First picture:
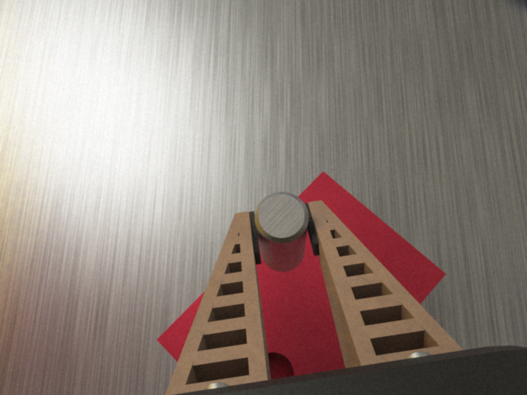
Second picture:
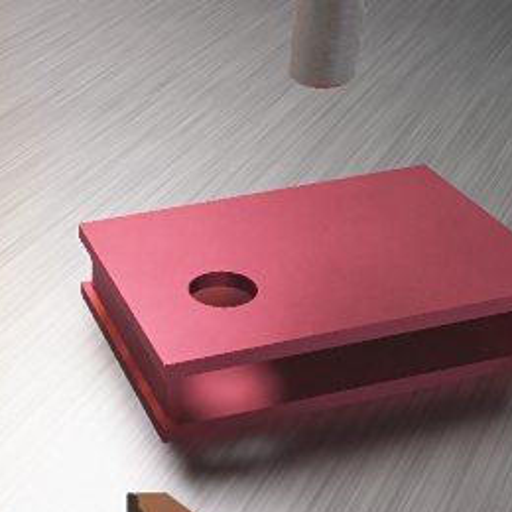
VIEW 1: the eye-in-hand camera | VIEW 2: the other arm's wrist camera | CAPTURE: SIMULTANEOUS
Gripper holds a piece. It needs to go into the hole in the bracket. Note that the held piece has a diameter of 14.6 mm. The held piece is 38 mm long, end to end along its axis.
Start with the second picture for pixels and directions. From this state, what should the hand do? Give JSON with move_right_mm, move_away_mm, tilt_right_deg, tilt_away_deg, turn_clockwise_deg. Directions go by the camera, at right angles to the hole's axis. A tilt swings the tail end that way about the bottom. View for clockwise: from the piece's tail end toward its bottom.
{"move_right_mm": -16.8, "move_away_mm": -34.4, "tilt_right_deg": 0, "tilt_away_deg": 0, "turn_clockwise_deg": 0}
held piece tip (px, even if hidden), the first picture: [282, 251]
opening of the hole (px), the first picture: [273, 373]
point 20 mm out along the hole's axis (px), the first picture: [271, 371]
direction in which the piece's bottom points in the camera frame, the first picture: [0.04, 0.34, 0.94]
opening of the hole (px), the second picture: [222, 289]
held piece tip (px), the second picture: [320, 78]
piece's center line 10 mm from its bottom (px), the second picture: [326, 30]
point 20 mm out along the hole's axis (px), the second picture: [228, 205]
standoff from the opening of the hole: 34.4 mm
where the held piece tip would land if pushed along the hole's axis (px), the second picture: [303, 220]
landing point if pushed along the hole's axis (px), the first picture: [283, 272]
